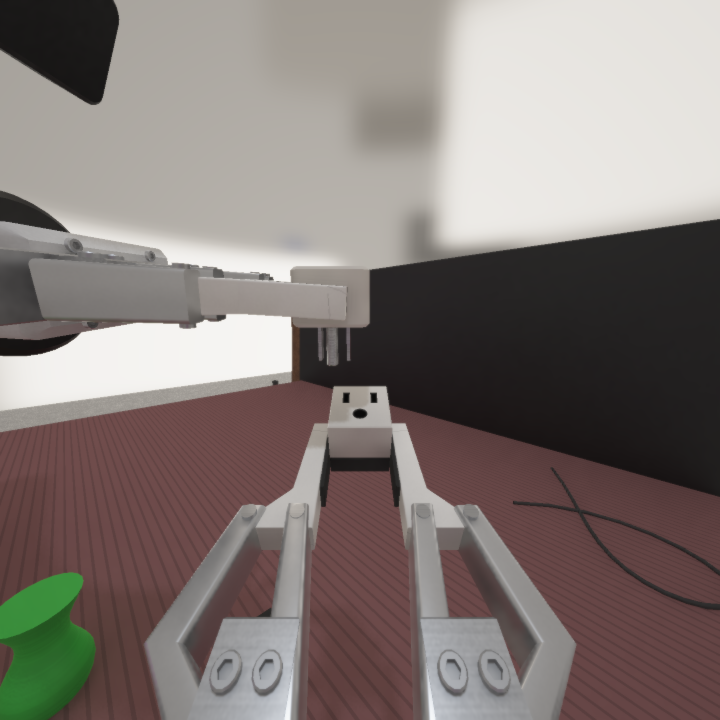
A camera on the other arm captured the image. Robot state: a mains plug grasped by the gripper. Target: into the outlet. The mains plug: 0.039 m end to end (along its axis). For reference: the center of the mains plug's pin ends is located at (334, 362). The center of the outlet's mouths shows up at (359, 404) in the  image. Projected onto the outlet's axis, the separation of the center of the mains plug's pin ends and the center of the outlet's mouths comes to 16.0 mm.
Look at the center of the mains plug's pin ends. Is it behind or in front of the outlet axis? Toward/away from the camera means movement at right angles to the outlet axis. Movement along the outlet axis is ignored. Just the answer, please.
behind
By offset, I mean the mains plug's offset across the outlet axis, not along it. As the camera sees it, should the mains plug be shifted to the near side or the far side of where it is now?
the near side
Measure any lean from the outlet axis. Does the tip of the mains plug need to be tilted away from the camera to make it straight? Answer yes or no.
yes
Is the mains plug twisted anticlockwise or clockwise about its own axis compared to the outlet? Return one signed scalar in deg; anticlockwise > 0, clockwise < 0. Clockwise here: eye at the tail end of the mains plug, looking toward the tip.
0
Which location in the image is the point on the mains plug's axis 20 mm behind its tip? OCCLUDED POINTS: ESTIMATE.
(333, 316)
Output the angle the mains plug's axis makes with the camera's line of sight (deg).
77
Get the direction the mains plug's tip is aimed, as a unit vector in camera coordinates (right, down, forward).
[0.00, 0.98, 0.21]
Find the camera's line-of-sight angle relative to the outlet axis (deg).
51
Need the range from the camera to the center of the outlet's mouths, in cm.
11.8 cm
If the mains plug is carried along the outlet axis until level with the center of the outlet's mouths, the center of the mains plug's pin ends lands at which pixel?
(335, 391)
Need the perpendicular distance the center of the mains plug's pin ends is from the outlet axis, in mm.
15
